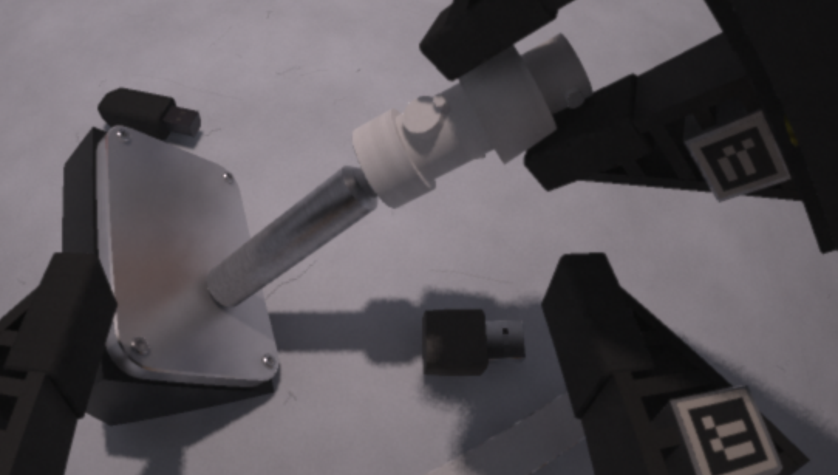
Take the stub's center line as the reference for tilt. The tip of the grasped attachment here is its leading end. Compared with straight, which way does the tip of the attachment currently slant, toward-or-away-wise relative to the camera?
Toward the camera
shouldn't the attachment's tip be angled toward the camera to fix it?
no
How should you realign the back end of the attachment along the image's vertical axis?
Tilt it up
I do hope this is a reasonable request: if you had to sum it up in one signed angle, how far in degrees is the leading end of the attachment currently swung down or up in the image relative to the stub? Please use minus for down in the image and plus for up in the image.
+9°
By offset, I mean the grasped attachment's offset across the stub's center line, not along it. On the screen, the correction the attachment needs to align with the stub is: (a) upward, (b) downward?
(b) downward
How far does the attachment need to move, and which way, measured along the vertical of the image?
1.2 mm toward the bottom
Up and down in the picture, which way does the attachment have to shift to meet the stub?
Down
